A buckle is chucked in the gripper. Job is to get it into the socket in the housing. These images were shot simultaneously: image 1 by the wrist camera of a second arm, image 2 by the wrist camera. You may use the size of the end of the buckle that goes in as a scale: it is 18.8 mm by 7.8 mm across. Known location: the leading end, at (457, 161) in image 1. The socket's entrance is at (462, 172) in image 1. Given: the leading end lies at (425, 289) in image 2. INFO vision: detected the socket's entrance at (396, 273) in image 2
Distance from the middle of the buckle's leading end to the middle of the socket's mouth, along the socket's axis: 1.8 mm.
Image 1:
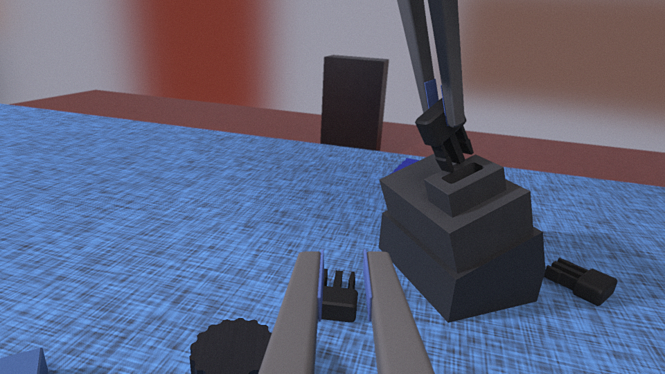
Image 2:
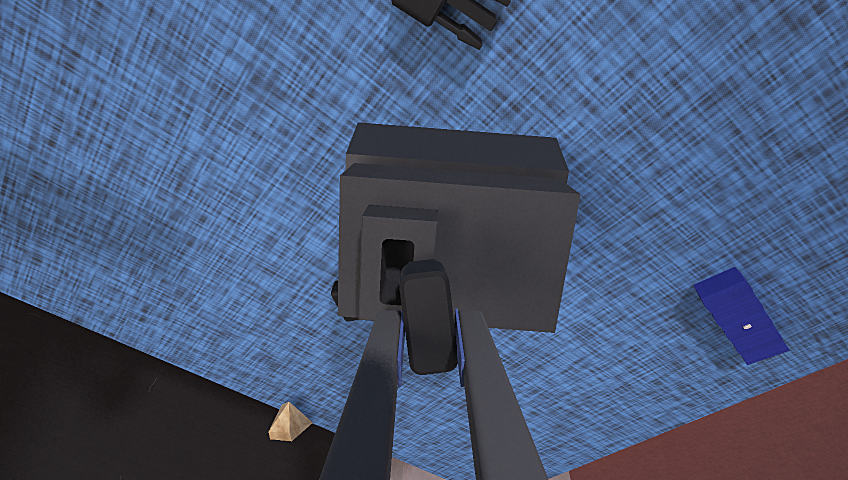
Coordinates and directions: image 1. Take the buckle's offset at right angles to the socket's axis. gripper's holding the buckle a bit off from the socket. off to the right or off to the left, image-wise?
to the left

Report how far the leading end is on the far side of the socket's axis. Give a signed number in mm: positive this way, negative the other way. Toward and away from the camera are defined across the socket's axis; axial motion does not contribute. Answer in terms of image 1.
9.1

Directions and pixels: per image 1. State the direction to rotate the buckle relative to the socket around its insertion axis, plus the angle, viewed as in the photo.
clockwise, 11°

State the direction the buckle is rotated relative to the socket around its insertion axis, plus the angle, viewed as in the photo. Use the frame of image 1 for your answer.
counterclockwise, 11°

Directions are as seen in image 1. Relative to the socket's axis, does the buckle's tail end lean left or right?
left

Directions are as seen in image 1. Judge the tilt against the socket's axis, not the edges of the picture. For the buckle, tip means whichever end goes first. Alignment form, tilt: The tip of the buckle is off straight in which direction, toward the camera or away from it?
The tip is off straight by 4° away from the camera.

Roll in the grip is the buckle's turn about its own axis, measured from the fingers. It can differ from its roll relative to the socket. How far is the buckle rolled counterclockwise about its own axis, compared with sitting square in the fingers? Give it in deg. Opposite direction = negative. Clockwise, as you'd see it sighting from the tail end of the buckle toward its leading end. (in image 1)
7
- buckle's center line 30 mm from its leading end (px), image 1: (437, 111)
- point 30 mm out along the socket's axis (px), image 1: (453, 117)
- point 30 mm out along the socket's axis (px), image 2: (385, 324)
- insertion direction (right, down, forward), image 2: [0.03, -0.31, 0.95]
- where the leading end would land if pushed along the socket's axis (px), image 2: (425, 286)
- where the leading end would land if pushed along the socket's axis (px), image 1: (458, 164)

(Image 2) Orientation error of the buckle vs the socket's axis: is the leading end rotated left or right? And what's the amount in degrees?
left, 1°
